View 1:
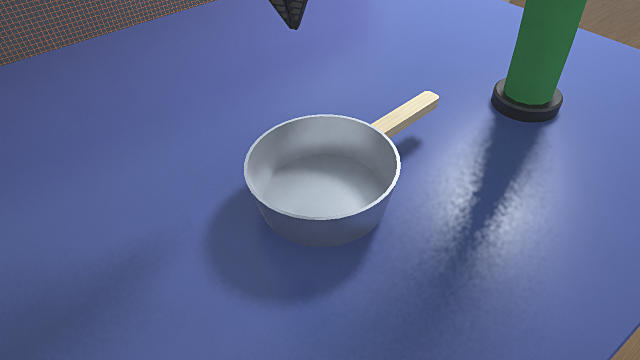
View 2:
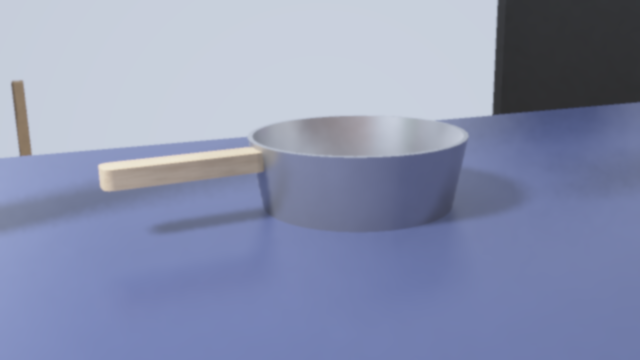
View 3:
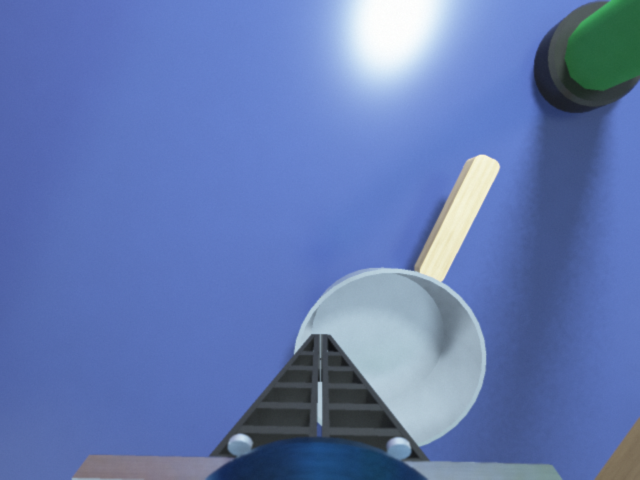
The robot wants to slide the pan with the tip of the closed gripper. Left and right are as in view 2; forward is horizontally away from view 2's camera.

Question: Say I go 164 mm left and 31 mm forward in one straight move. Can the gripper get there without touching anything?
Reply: Yes.
